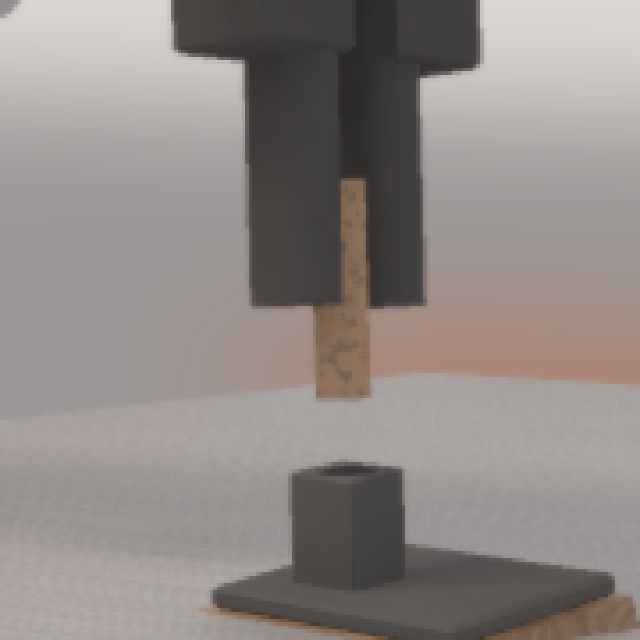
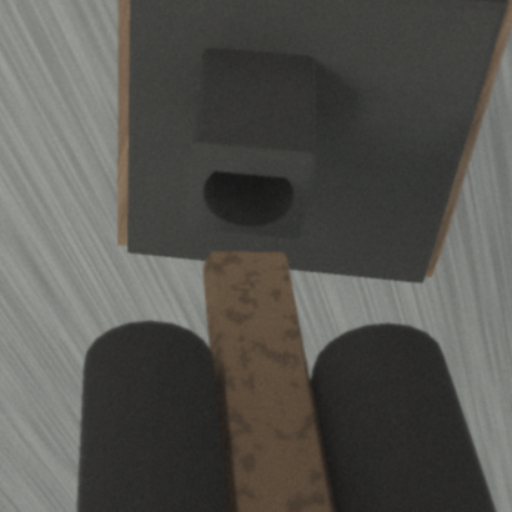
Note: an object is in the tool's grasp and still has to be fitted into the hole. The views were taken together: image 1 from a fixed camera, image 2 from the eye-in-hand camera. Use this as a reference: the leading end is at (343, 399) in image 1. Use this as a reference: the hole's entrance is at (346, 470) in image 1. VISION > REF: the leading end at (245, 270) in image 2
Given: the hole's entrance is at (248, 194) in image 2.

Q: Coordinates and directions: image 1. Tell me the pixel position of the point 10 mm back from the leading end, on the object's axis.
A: (341, 336)
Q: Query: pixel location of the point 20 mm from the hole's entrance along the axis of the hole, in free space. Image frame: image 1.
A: (342, 345)
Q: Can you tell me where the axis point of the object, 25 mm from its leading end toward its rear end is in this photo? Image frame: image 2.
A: (274, 479)
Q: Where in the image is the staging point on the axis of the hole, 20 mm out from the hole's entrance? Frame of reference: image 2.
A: (239, 339)
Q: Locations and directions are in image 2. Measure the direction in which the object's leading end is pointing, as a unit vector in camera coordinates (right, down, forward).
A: [0.00, -0.58, 0.82]
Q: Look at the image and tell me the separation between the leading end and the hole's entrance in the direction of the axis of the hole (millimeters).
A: 11.3 mm
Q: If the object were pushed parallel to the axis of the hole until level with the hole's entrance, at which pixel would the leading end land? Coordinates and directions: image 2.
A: (250, 193)
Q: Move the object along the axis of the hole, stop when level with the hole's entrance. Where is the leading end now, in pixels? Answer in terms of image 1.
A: (345, 469)
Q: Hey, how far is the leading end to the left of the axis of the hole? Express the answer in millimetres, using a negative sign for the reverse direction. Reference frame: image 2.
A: -0.2
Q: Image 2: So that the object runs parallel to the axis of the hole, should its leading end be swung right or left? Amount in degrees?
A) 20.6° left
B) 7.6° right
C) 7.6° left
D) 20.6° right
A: B
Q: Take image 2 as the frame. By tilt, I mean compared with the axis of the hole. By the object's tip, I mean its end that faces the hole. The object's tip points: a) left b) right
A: a
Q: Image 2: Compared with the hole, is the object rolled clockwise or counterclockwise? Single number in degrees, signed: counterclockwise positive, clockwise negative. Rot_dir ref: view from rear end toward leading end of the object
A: 0.0
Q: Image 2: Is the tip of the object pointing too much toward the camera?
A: No
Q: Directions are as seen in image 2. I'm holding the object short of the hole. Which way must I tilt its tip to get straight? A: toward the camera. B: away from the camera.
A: A
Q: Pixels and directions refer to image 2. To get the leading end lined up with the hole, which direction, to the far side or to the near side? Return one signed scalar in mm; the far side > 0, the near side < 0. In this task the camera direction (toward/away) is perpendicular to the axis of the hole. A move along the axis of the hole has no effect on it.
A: +0.3
